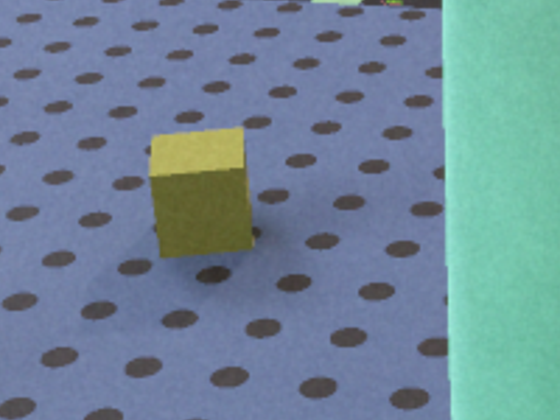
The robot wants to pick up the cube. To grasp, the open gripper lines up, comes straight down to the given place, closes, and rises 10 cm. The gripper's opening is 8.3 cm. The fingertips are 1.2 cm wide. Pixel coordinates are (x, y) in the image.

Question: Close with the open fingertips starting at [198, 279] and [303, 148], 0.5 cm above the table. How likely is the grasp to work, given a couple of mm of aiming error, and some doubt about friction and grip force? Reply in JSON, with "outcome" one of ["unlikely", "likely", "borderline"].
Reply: {"outcome": "borderline"}
